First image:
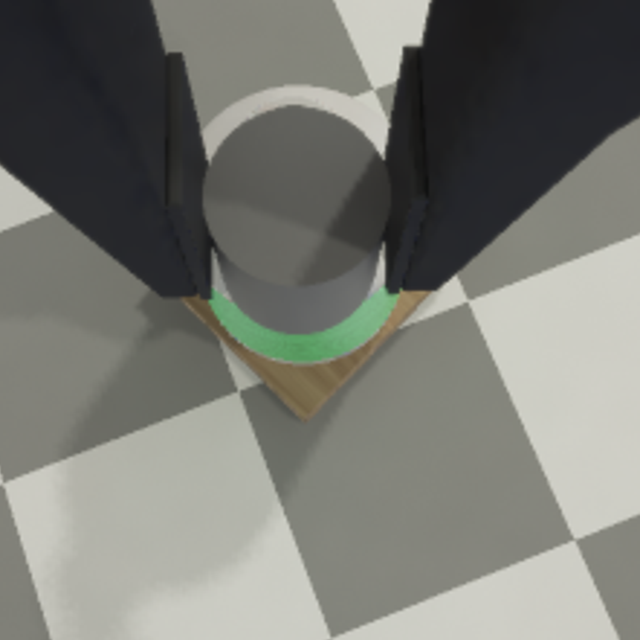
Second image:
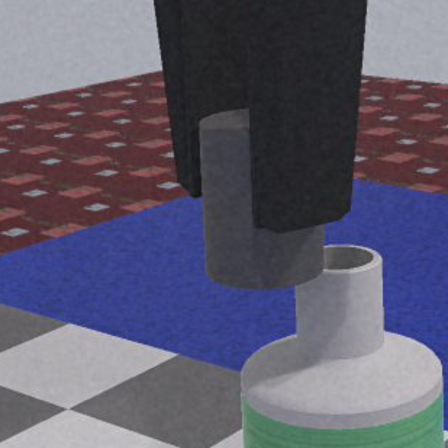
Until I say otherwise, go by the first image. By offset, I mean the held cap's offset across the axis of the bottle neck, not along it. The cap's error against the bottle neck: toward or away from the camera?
Toward
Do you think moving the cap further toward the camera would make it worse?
Yes
